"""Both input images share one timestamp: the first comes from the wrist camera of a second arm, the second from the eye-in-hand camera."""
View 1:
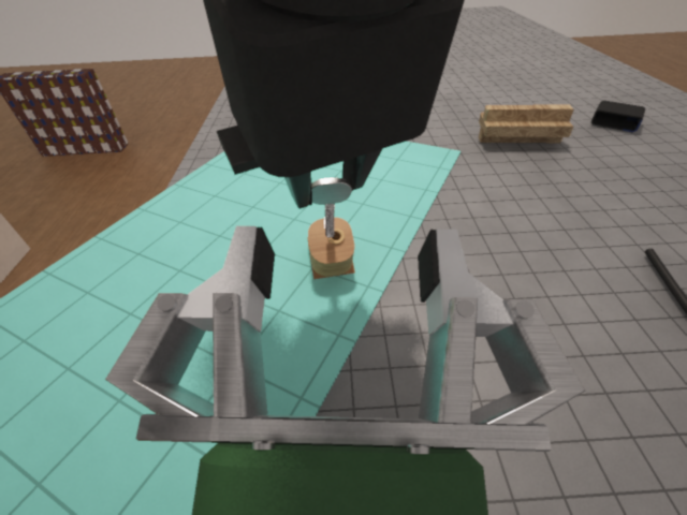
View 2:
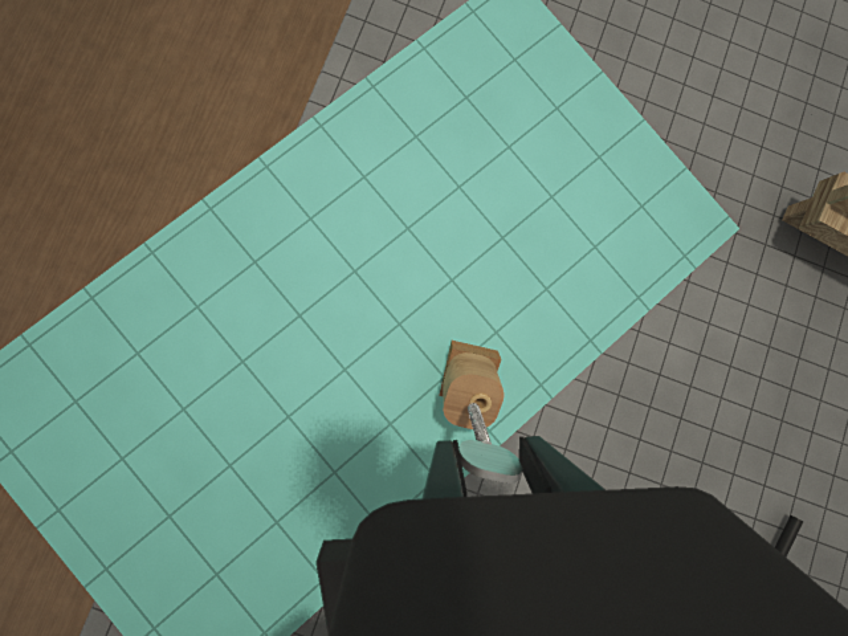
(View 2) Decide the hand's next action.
Tilt the held screw's rear end 4° left and 7° to the far side, pivoting on its leading end. Move the held screw 4.1 mm right and 1.3 mm to the far side. Then slide it straight in.
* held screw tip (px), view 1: (329, 234)
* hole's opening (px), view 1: (335, 235)
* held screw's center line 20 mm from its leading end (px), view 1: (329, 215)
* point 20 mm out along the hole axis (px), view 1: (336, 221)
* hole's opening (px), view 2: (480, 404)
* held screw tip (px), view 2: (473, 408)
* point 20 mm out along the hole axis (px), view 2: (485, 430)
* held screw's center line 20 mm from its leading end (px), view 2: (480, 429)
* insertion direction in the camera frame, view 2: [0.05, -0.34, 0.94]
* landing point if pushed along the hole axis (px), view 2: (472, 403)
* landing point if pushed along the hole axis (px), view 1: (329, 237)
